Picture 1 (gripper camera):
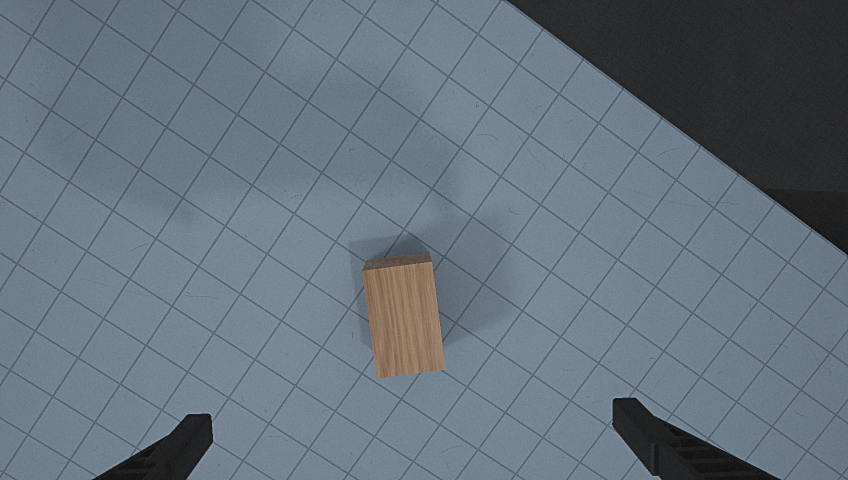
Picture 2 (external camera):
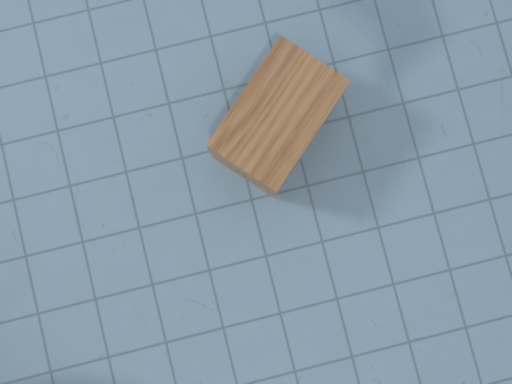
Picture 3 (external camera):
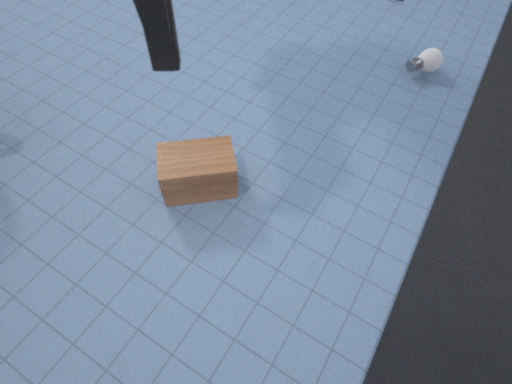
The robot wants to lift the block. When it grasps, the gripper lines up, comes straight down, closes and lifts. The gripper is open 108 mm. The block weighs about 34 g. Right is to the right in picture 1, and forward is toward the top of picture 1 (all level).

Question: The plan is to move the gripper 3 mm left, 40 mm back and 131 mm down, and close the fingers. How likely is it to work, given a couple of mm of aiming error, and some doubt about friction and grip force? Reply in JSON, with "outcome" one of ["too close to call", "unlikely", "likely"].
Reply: {"outcome": "unlikely"}

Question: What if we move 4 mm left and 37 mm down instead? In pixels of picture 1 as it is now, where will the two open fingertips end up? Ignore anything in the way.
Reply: [236, 379] and [560, 367]

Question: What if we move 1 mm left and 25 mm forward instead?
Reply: [204, 337] and [611, 323]
